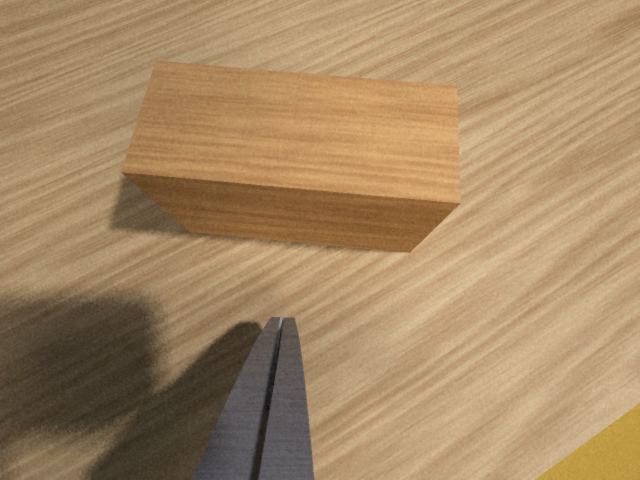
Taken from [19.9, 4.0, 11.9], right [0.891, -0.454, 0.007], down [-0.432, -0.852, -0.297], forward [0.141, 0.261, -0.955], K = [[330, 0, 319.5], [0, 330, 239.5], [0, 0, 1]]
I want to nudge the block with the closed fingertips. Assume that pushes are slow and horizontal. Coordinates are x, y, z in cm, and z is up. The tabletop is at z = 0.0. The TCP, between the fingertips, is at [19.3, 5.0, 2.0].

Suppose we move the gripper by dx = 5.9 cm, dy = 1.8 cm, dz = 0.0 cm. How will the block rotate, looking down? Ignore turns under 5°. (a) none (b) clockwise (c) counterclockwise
c
